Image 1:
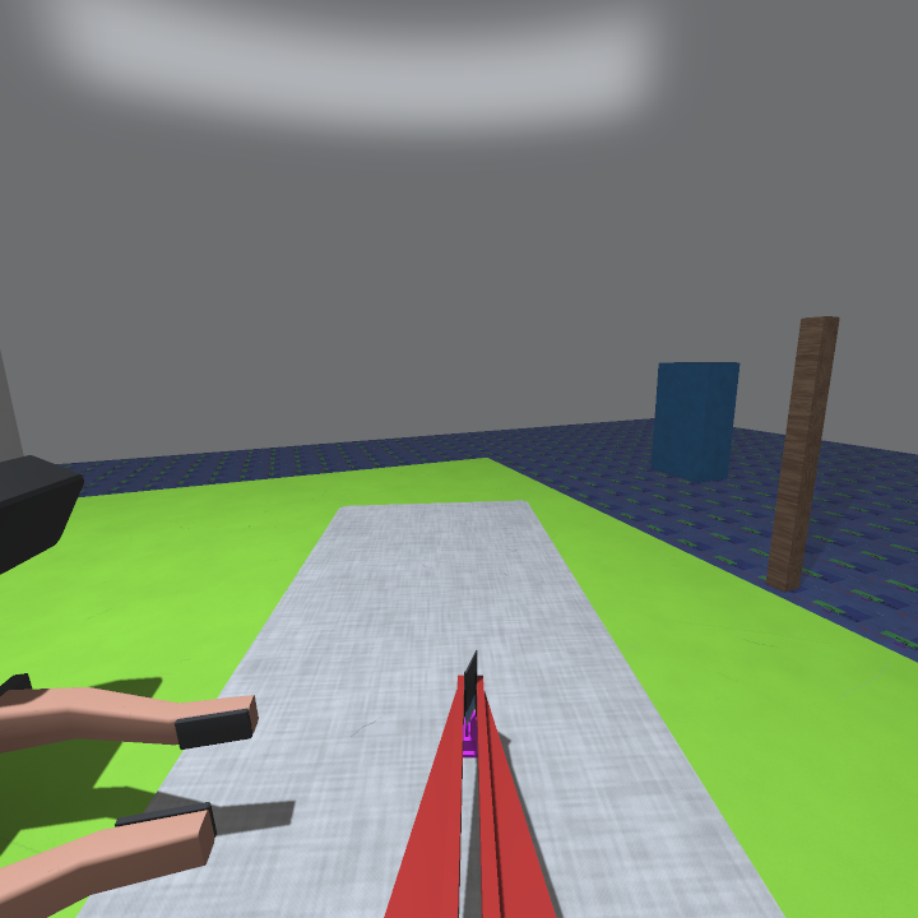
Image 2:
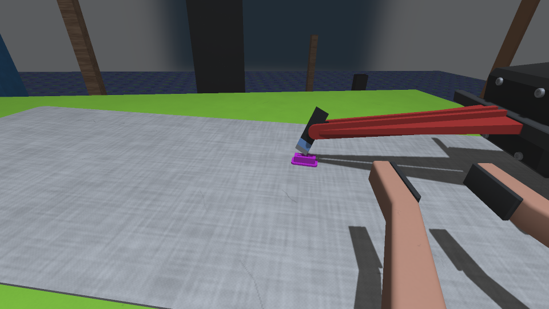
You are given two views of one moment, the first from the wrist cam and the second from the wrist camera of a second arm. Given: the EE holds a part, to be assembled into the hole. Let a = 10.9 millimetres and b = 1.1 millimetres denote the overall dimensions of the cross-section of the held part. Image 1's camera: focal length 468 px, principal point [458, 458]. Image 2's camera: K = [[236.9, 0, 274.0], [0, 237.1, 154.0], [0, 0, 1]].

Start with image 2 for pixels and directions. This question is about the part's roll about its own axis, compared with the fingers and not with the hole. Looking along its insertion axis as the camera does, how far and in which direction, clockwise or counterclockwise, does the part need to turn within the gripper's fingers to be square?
It needs to turn 24° counterclockwise in the fingers.
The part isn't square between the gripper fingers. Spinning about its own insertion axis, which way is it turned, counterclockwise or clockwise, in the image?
clockwise
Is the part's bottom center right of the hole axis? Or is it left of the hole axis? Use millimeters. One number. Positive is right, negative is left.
-3.7
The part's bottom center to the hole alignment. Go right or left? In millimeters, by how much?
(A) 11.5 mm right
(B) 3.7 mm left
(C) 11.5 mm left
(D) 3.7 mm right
D
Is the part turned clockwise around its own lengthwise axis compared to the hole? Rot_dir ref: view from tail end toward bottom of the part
yes
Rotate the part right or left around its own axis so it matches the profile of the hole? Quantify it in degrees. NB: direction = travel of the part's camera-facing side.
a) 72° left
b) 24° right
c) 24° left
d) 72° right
b
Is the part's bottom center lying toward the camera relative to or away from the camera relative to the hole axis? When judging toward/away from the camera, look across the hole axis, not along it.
away
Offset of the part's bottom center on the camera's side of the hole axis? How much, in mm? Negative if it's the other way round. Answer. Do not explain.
-1.6
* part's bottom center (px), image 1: [471, 713]
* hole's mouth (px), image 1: [468, 725]
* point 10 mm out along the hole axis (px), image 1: [467, 705]
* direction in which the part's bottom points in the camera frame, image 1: [0.02, 0.84, 0.54]
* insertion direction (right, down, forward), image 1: [0.02, 0.98, 0.21]
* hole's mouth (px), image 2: [305, 155]
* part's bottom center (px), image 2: [300, 151]
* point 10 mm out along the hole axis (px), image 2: [306, 144]
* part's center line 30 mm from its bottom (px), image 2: [317, 119]
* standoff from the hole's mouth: 2.5 mm
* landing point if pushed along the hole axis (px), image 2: [300, 154]
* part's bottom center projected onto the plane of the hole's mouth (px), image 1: [471, 718]
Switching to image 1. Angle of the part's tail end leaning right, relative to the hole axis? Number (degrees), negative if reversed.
0
